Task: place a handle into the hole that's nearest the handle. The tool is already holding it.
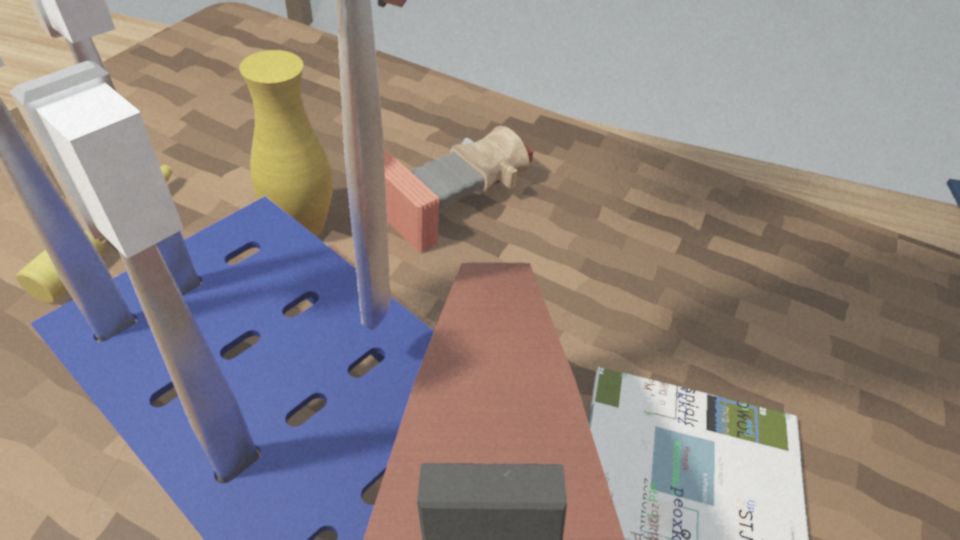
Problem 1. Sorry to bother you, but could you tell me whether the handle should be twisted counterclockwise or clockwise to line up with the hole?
Clockwise
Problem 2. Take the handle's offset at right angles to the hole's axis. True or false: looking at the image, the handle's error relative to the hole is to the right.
True
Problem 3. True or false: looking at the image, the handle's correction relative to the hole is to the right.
False
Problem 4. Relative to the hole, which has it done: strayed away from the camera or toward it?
away
